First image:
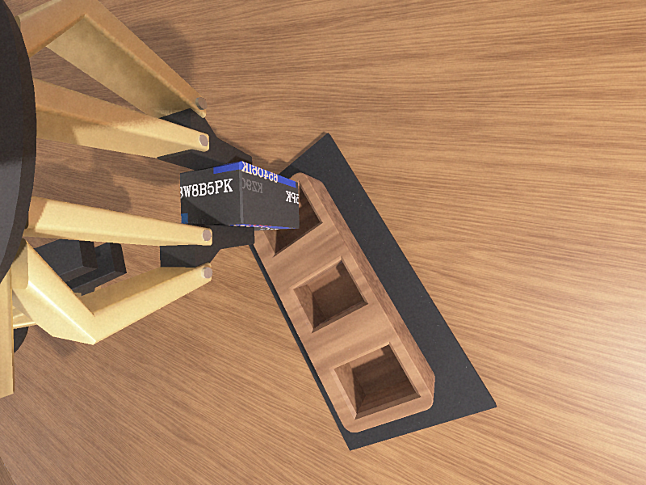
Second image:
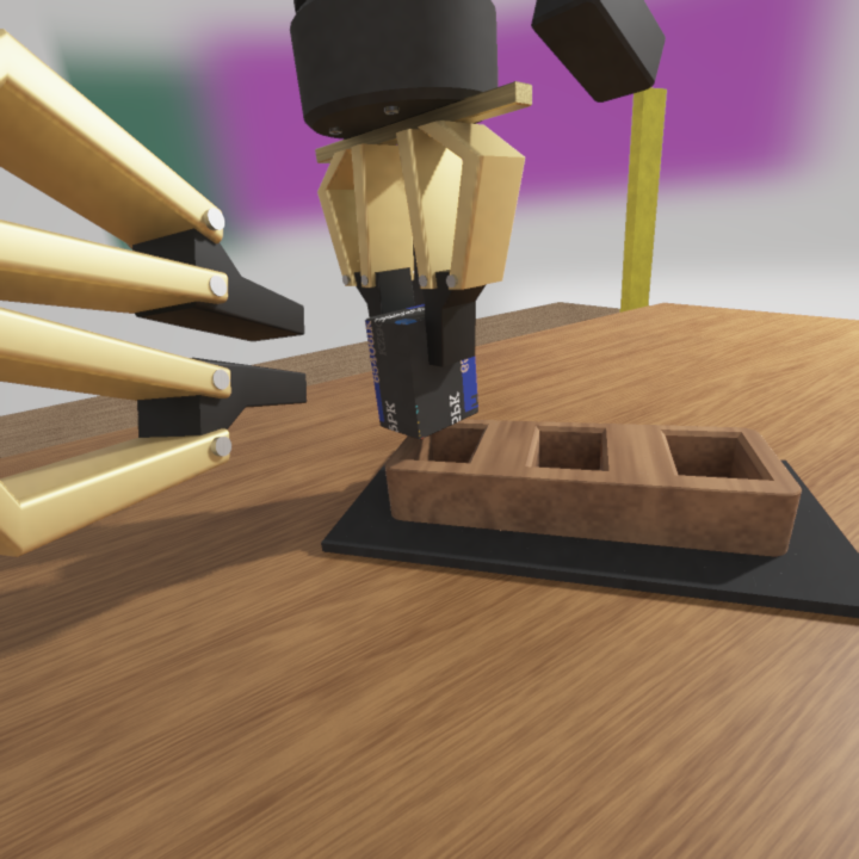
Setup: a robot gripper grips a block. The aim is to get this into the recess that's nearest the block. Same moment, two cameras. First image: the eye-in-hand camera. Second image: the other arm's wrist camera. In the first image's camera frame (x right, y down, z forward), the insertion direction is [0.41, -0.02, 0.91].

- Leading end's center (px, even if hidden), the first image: (272, 208)
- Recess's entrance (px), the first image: (285, 220)
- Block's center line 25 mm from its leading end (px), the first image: (246, 203)
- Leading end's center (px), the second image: (430, 420)
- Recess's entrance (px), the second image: (446, 440)
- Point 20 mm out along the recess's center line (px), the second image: (443, 401)
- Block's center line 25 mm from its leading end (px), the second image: (424, 370)
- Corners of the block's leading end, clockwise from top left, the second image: (382, 427), (438, 403), (476, 413), (419, 440)
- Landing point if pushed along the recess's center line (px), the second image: (431, 439)
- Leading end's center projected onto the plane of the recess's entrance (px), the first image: (281, 209)
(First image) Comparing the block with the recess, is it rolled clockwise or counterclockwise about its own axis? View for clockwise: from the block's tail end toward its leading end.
Clockwise
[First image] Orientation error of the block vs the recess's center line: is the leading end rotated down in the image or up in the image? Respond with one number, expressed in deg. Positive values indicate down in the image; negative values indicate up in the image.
0.4
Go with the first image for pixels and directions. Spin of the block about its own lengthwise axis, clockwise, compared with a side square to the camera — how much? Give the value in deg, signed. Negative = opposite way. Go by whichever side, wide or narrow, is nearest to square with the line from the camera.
-13.1
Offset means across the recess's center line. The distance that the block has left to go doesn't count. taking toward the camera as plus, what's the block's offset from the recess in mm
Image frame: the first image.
-4 mm
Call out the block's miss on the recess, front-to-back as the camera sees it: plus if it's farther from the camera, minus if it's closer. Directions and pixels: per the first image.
+4 mm
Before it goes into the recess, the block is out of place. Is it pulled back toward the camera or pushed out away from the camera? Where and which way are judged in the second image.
Pushed out
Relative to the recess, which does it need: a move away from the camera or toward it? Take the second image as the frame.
toward
